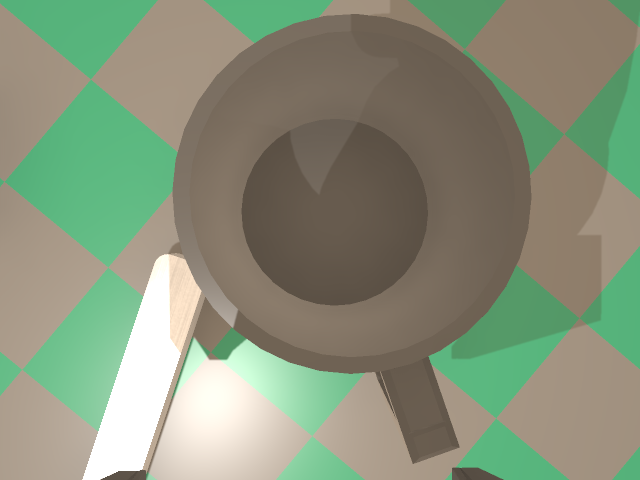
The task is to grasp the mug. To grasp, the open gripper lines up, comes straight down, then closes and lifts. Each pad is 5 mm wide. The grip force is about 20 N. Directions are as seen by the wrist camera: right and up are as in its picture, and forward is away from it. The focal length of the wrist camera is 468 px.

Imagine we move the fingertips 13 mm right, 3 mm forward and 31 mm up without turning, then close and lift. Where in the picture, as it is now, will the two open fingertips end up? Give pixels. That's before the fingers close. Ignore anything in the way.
[201, 355] and [497, 354]

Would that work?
Yes.

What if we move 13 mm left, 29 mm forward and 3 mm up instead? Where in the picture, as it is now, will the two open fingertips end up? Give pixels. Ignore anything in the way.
[140, 421] and [386, 419]
